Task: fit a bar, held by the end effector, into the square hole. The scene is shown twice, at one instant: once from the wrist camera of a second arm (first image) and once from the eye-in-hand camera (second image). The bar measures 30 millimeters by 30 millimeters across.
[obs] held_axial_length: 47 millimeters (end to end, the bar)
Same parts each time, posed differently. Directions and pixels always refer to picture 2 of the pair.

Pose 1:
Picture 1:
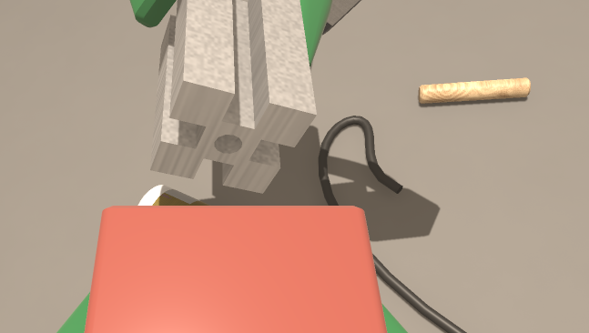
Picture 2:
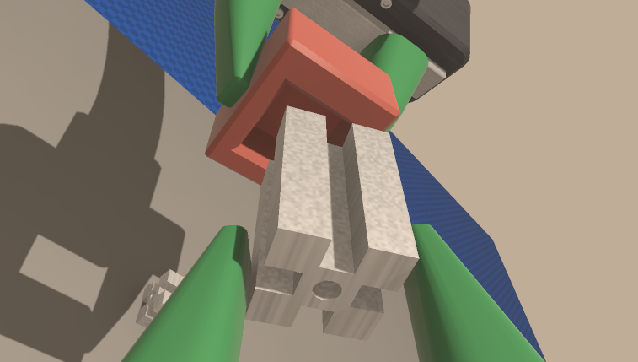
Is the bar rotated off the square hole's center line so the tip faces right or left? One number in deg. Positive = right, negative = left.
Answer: 0
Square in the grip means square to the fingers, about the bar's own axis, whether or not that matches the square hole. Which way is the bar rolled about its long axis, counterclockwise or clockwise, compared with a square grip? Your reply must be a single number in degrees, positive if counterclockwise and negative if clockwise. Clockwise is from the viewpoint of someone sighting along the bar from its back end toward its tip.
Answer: -18
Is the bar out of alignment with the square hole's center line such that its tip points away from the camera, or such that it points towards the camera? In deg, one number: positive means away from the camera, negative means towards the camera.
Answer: 0
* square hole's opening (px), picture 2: [298, 141]
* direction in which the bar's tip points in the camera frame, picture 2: [-0.01, -0.60, 0.80]

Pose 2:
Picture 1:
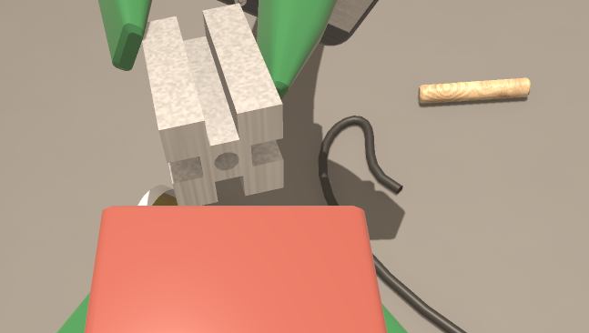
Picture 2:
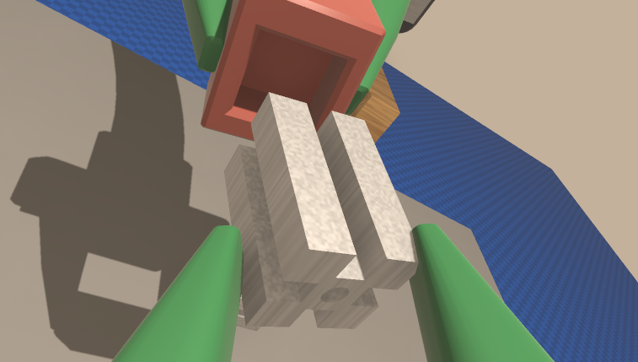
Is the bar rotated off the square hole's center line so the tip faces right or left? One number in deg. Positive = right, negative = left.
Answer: -8
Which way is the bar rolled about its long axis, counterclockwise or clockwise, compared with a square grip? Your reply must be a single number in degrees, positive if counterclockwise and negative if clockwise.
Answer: -30
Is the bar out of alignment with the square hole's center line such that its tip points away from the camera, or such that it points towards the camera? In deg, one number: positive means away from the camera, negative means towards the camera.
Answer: -9
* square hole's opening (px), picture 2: [289, 87]
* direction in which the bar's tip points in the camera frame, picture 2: [-0.23, -0.73, 0.65]
